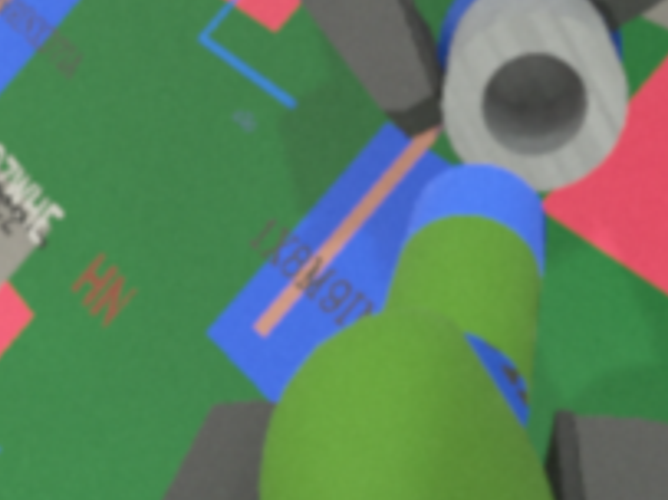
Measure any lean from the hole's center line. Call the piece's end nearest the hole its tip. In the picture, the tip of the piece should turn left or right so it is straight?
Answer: left

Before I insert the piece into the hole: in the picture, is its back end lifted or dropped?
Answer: Dropped

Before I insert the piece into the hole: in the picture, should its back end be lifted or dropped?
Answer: Lifted

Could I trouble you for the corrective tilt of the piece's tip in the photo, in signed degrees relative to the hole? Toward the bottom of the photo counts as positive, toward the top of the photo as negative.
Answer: +7°

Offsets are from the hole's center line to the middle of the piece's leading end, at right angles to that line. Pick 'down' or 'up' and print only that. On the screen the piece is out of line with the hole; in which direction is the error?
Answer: down

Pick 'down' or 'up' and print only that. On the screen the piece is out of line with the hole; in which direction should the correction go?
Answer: up

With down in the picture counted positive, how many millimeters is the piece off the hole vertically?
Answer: 1 mm

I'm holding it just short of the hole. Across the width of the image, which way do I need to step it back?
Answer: To the right.

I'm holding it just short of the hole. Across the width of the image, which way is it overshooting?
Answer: To the left.
